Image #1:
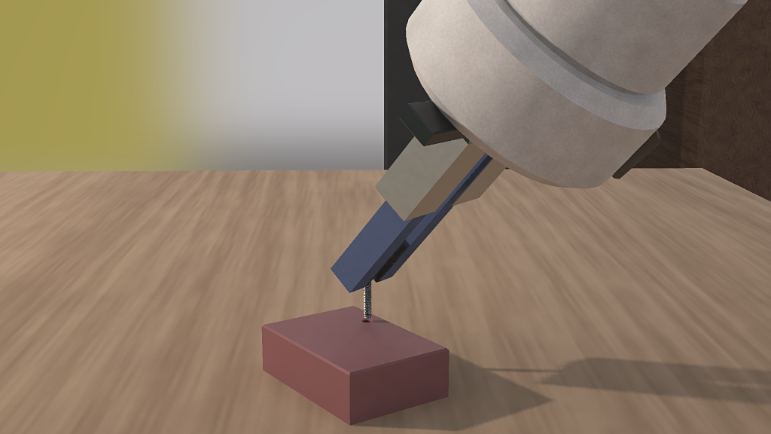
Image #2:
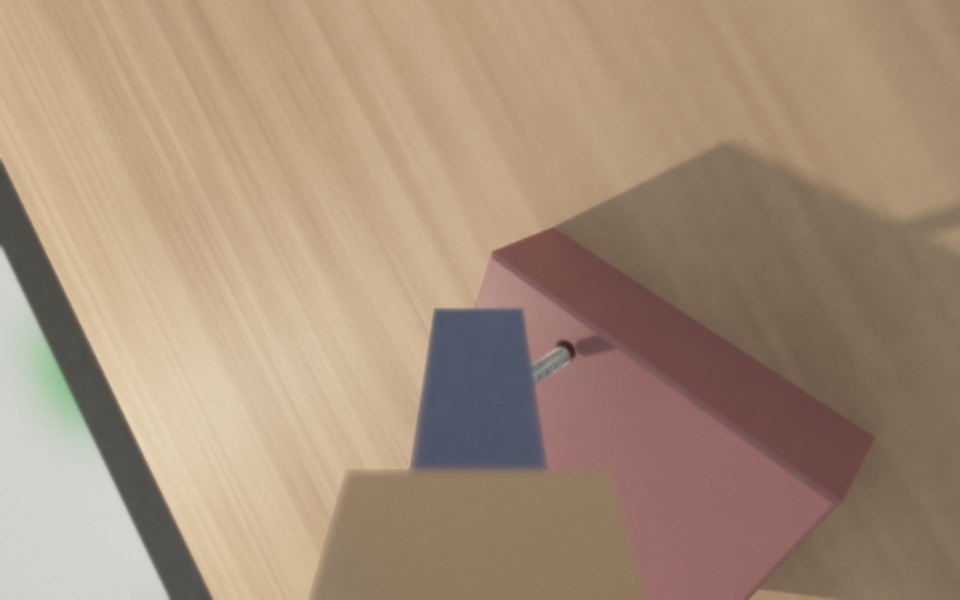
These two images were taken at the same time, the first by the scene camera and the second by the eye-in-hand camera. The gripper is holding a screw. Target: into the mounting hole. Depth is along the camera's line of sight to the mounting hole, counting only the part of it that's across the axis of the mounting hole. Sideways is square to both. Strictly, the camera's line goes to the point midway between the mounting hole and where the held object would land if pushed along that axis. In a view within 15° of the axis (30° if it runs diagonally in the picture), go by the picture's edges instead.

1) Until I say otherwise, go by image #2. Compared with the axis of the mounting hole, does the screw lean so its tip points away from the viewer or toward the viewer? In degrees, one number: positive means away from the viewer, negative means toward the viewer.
0

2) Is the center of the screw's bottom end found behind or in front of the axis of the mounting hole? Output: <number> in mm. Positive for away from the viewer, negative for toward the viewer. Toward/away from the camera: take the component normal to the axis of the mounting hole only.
-0.4

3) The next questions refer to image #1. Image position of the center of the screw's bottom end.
[367, 317]

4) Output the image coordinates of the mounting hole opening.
[366, 320]

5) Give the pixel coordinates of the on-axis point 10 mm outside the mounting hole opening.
[366, 296]

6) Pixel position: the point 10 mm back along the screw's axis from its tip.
[367, 292]

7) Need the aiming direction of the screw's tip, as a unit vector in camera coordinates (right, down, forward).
[0.00, 0.98, 0.22]

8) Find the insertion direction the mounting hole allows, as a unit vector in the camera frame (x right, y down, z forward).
[0.00, 0.98, 0.22]

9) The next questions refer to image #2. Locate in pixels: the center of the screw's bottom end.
[563, 355]

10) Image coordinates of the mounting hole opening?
[565, 350]

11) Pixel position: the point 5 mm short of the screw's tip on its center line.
[544, 367]

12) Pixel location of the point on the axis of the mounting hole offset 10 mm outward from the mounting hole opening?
[528, 375]

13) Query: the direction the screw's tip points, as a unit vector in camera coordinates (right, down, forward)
[0.66, -0.30, 0.69]

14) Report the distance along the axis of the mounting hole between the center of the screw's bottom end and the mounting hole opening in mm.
1.5 mm

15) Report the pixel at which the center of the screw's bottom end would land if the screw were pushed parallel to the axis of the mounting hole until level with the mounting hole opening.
[568, 351]

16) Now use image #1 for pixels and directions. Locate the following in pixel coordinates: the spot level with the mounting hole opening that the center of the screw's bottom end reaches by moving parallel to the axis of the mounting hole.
[367, 321]
